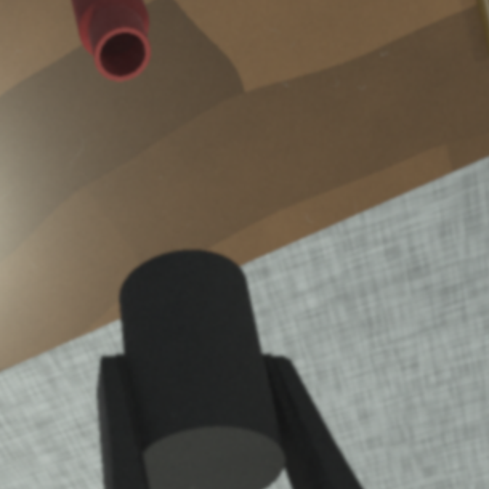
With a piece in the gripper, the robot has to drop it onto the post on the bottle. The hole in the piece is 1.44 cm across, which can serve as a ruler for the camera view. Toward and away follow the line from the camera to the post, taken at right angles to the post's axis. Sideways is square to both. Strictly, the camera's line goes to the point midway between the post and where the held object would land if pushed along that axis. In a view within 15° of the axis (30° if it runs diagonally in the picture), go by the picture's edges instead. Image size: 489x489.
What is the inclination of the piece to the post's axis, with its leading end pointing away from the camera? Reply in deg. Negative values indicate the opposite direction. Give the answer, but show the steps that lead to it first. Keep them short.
If it were straight, the piece would be seen about 39° from end-on
It's seen about 48° from end-on
Its back end leans 48 - 39 = 9° further from the camera, so its leading end points nearer to the camera
Answer: -9
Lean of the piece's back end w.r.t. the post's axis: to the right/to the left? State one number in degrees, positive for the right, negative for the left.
-6
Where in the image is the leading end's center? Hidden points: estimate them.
(182, 293)
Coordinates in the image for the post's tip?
(122, 54)
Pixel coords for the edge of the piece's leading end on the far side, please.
(195, 332)
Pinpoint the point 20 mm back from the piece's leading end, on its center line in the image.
(198, 401)
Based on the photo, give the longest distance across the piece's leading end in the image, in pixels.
130
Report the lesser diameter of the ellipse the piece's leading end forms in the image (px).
85
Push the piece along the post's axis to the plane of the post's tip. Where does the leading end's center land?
(113, 54)
